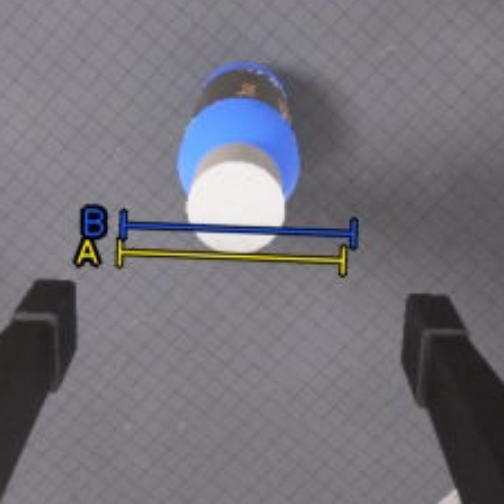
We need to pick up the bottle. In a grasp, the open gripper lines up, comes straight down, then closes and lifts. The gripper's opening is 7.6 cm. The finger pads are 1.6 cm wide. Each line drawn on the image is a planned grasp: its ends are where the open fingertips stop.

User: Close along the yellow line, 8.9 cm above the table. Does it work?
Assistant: No
